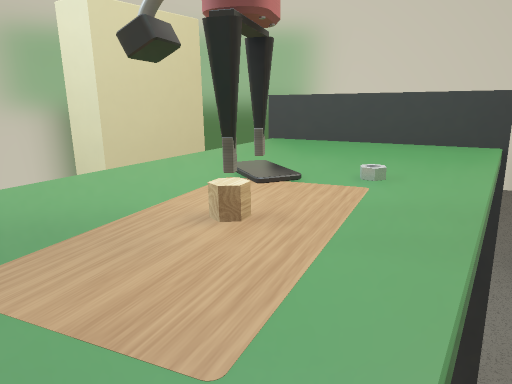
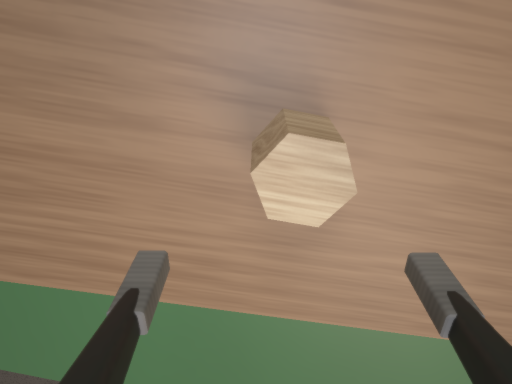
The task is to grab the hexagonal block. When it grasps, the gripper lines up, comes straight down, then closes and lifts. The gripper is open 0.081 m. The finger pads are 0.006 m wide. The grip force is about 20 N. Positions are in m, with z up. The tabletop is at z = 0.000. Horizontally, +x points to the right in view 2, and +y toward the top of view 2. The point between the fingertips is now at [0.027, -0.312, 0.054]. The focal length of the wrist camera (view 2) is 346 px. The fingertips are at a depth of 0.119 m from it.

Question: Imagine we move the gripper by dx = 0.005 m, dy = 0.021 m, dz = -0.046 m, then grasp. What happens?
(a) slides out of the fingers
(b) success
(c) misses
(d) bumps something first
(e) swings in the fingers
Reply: b
